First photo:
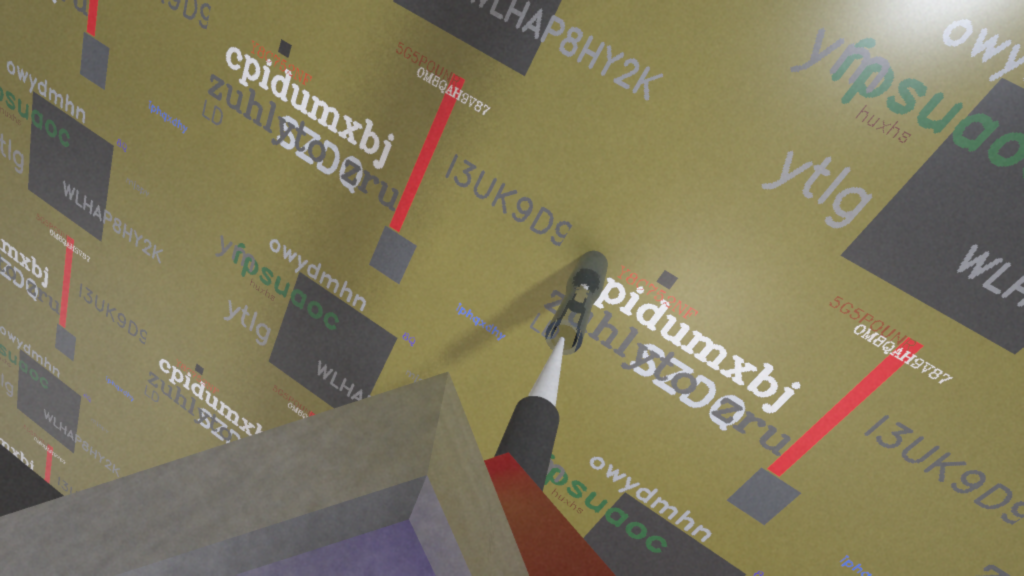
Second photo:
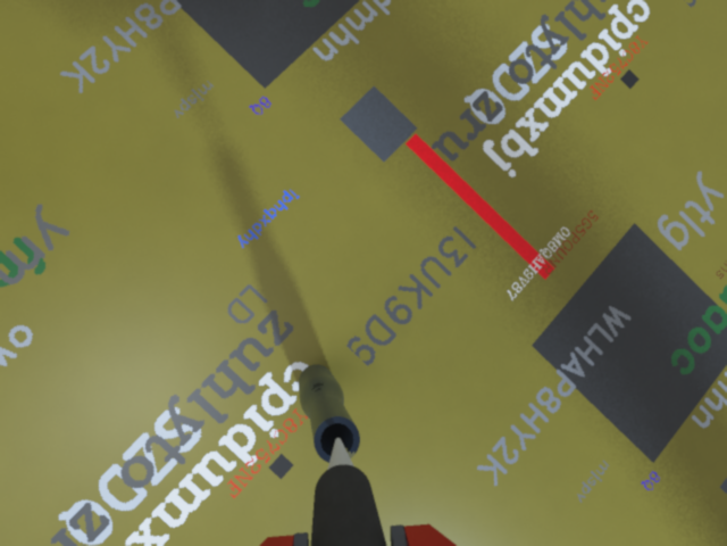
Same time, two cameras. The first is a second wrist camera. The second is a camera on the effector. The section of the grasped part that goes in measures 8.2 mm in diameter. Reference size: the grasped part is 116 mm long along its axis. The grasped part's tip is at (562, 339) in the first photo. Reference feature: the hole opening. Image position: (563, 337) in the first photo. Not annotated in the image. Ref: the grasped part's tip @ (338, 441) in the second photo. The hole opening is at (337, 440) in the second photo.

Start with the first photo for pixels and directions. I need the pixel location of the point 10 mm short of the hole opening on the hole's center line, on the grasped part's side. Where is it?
(559, 348)

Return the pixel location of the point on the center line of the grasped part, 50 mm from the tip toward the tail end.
(531, 431)

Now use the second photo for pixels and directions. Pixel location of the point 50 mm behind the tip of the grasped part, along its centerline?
(344, 505)

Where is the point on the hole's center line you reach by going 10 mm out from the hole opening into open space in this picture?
(340, 449)

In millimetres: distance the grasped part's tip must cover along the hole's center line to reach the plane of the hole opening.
2.1 mm

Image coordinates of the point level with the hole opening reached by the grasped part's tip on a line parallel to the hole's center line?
(337, 439)

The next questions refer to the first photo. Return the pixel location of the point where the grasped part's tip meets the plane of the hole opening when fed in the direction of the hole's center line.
(562, 337)

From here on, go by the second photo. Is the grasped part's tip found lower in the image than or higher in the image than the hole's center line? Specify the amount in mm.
Higher, 0.2 mm

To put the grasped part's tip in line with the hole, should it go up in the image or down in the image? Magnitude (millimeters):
Down, 0.2 mm

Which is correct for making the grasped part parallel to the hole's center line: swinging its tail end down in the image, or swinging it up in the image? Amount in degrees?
0°

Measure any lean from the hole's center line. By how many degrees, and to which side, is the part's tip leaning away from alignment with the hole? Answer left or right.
4 degrees, right

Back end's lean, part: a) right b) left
b
